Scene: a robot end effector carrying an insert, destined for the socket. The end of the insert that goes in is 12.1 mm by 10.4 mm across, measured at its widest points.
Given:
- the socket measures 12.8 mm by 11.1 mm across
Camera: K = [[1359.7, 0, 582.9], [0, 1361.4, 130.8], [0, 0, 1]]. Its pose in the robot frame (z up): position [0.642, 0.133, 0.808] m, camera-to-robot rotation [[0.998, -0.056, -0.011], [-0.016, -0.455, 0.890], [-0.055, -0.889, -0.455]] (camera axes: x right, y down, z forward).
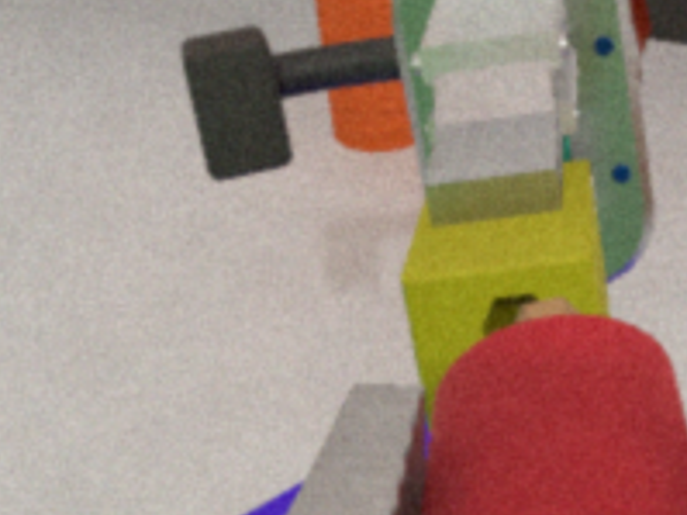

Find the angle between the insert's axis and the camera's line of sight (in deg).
24.6
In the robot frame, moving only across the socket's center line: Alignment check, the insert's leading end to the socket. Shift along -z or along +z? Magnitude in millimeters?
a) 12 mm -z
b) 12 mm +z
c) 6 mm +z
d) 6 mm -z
a
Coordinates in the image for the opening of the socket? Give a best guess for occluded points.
(518, 326)
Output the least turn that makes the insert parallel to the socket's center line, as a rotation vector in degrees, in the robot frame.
[0, 0, -3]
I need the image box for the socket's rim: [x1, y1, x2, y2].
[481, 293, 555, 358]
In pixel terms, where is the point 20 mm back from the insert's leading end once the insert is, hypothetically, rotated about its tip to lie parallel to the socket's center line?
(547, 399)
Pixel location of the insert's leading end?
(550, 332)
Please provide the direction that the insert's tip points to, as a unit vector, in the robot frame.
[-0.04, 0.98, -0.19]
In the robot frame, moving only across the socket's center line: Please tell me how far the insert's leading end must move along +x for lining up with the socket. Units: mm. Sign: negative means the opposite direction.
-7
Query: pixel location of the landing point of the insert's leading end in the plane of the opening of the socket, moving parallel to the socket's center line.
(553, 256)
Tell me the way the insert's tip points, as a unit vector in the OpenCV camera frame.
[-0.05, -0.28, 0.96]
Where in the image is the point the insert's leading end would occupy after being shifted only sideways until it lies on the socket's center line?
(510, 411)
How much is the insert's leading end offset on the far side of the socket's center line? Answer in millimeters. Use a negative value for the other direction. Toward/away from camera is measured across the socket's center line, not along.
-13
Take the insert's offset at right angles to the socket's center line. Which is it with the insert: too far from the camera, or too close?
Too close to the camera, 13 mm.
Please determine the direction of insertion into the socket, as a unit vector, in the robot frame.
[0.00, 0.98, -0.18]
